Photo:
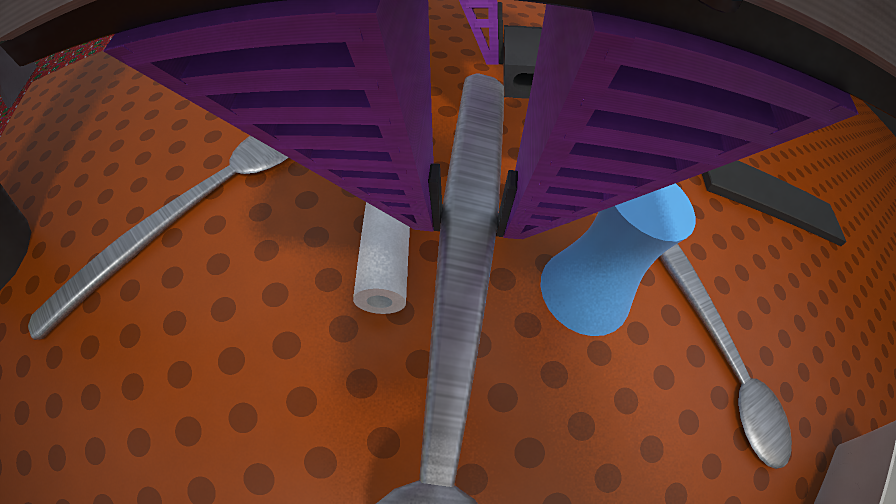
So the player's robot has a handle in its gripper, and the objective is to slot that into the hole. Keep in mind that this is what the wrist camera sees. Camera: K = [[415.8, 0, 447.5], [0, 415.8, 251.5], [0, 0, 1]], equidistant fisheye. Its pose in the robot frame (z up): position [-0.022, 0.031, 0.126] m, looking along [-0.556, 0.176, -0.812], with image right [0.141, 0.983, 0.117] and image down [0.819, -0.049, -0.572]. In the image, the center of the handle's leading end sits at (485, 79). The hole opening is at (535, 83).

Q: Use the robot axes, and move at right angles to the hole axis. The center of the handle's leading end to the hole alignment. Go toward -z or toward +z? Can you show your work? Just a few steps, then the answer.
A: Move to the right ≈ 16.5 mm, along [0.23, 0.94, 0.24]
Move away from the viewer ≈ 1.9 mm, along [0.10, 0.22, -0.97]
z: 16.5 × 0.24 + 1.9 × -0.97 = 2.1 mm
=> +z
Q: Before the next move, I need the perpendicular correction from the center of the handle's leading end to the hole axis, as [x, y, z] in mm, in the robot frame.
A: [4.0, 15.9, 2.1]
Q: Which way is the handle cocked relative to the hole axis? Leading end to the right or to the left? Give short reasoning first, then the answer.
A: Leading end at (485, 79)
50 mm back along its center line: (473, 187)
If it were straight, that would be at (477, 177)
The difference has a component of 5.6 px to the left
At about 4.18 px/mm, that's 5.6 / 4.18 = 1.3 mm
Its tail end leans asin(1.3 / 50) = 1° that way, so its leading end points to the right
=> right
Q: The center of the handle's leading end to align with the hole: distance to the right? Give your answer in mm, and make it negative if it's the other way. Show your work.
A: Leading end at (485, 79), hole at (535, 83)
Gap along the axis ≈ 0.3 mm
Pushed straight in, it lands at (485, 78)
Its miss has a component of 50.1 px to the left
Scale that way ≈ 3.04 px/mm
Offset = 50.1 / 3.04 = 16.5 mm
=> 16.5
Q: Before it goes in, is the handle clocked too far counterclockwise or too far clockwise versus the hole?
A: clockwise
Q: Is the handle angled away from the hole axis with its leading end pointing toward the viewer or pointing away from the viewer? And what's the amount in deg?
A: 4 degrees toward
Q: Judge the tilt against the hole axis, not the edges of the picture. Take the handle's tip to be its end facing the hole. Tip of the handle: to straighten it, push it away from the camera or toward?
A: Away
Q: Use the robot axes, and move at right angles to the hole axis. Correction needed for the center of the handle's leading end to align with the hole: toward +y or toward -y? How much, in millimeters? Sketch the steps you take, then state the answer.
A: Move to the right ≈ 16.5 mm, along [0.23, 0.94, 0.24]
Move away from the viewer ≈ 1.9 mm, along [0.10, 0.22, -0.97]
y: 16.5 × 0.94 + 1.9 × 0.22 = 15.9 mm
=> 15.9 mm +y
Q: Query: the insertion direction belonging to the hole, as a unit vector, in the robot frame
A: [-0.97, 0.25, -0.04]
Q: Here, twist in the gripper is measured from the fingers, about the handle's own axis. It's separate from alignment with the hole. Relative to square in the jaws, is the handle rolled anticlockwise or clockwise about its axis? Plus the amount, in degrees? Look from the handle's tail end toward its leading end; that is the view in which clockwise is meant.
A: 12 degrees clockwise
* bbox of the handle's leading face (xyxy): [473, 73, 496, 85]
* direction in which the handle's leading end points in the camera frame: [0.12, -0.82, 0.56]
